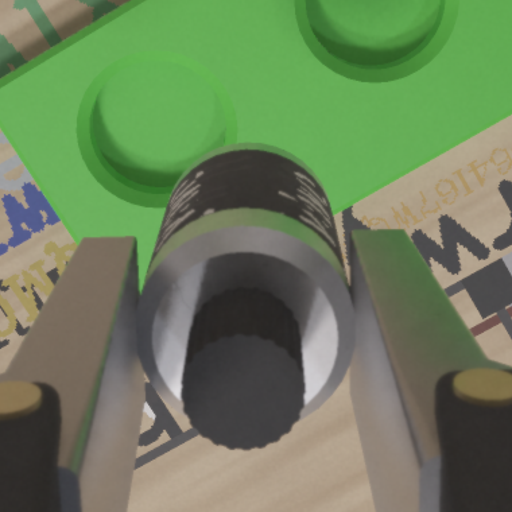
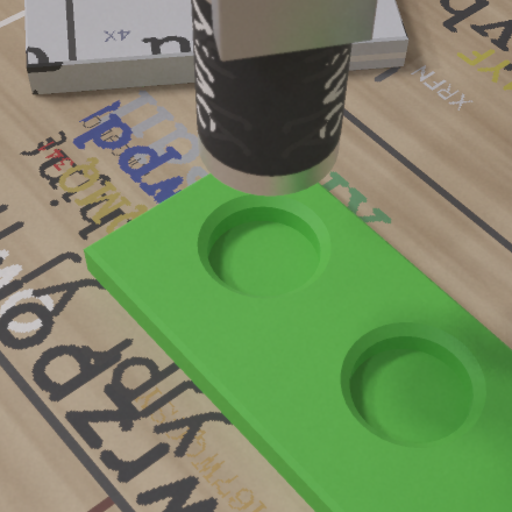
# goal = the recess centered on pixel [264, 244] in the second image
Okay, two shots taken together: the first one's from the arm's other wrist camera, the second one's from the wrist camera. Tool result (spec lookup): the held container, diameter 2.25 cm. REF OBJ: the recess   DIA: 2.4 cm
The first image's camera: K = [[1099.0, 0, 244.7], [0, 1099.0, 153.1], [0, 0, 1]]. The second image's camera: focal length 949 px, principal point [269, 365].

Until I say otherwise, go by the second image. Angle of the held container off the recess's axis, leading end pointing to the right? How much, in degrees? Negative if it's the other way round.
0.4
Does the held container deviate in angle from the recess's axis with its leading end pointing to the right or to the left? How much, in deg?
Right, 0.4°
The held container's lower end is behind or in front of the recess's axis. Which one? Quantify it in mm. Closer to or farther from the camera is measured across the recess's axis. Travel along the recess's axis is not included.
In front, 15.8 mm
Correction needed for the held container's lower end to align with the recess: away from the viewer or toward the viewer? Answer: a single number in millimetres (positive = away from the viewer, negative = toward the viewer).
15.8
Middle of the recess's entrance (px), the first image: [157, 130]
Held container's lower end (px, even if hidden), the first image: [249, 219]
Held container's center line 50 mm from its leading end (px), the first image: [243, 376]
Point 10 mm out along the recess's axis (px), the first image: [152, 143]
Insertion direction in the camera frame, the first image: [-0.01, -0.23, 0.97]
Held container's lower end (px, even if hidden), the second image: [268, 153]
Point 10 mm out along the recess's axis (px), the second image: [265, 212]
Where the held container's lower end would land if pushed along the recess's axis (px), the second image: [261, 305]
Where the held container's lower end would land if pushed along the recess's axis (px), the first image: [245, 149]
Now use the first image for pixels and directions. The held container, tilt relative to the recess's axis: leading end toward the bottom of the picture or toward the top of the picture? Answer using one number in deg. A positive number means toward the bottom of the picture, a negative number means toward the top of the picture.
-0.1
